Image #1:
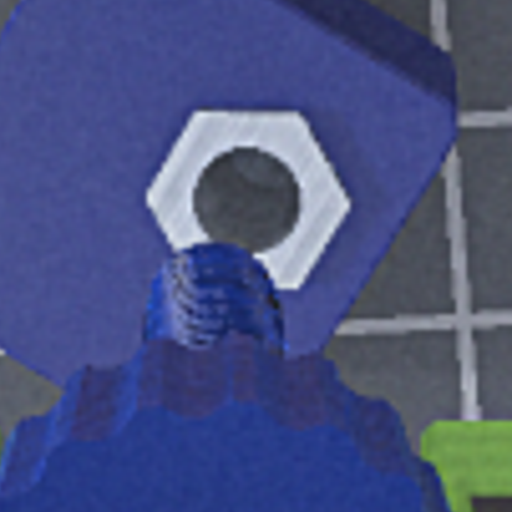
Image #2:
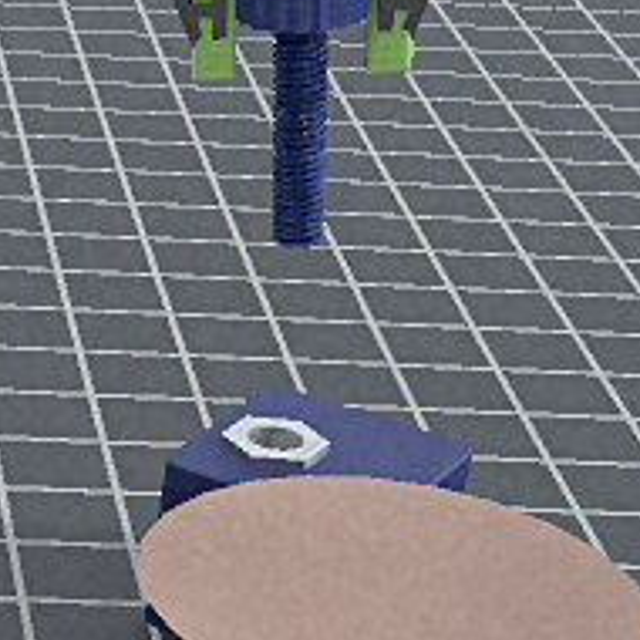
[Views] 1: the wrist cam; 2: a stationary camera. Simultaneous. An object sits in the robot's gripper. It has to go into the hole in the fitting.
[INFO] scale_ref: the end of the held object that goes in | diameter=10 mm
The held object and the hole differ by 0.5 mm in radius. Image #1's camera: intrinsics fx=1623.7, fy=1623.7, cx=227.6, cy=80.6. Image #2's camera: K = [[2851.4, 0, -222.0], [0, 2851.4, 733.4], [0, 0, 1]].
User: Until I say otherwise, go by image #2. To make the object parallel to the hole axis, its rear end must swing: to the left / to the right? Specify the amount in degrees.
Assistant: right, 8 degrees
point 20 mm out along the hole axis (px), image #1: [221, 254]
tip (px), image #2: [297, 239]
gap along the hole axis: 41 mm
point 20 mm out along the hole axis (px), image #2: [291, 342]
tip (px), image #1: [213, 302]
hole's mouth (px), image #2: [275, 438]
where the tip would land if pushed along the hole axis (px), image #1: [268, 180]
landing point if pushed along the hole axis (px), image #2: [265, 442]
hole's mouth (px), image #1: [247, 201]
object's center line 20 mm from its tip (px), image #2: [299, 134]
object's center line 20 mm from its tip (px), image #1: [213, 400]
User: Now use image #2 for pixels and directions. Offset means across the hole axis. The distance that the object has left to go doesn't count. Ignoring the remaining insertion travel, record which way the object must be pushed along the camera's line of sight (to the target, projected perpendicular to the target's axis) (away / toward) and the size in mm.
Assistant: Away, 2 mm
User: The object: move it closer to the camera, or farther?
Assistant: Farther
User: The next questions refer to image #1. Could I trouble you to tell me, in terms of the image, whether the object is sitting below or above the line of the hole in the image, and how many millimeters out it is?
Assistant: Above, 2 mm
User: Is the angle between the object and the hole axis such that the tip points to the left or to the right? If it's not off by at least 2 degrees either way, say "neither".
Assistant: left
